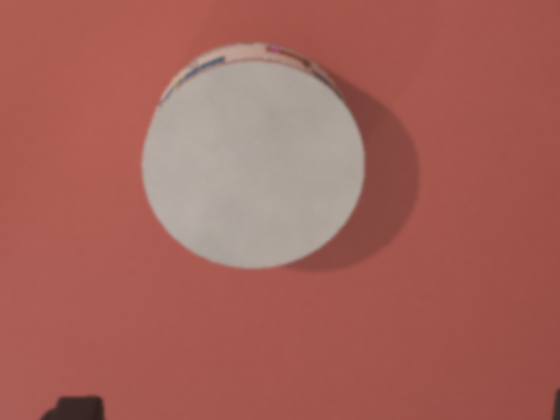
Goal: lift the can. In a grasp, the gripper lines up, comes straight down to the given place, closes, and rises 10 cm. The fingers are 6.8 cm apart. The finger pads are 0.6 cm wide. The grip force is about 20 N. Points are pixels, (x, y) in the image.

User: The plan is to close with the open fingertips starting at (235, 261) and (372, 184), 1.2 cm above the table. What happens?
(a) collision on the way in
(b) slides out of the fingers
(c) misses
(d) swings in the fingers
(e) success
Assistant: b
